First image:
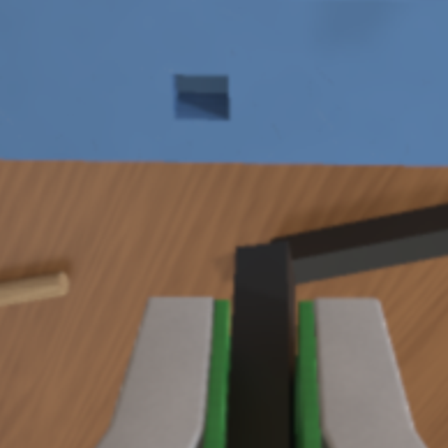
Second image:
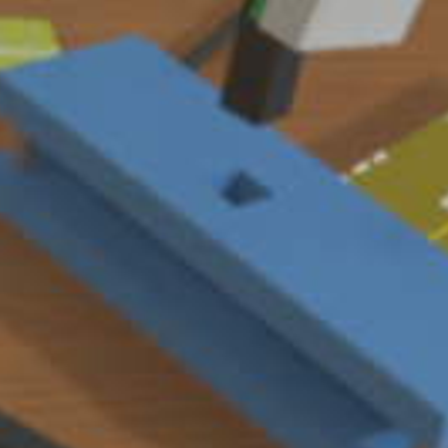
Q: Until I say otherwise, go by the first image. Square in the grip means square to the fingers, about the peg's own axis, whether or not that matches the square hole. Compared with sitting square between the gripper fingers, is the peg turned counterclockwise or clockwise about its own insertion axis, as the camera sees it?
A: Counterclockwise
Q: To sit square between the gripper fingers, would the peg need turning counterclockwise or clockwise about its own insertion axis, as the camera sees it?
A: Clockwise
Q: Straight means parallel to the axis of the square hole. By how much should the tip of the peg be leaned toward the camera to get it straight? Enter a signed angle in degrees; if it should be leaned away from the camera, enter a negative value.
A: 3°
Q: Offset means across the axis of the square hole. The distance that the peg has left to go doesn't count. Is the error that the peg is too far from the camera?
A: Yes
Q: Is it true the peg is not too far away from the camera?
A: No
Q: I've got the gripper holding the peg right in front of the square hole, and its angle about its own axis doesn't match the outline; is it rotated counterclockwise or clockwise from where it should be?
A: It's rotated 10° counterclockwise from where it should be.
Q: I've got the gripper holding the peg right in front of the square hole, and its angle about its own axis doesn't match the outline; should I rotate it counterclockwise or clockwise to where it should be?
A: Rotate it 10° clockwise.
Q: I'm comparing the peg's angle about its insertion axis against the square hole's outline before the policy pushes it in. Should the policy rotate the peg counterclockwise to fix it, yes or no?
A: No.
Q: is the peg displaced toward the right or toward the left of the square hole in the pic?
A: toward the right
